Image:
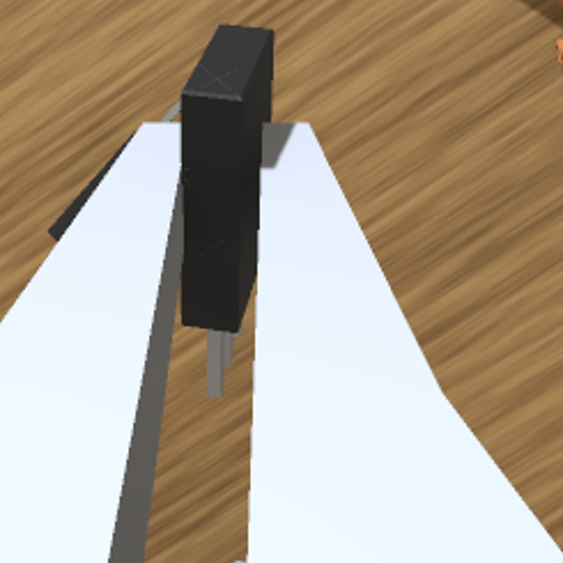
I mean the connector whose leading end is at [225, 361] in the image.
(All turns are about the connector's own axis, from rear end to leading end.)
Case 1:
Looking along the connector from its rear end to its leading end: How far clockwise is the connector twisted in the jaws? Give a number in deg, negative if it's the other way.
10
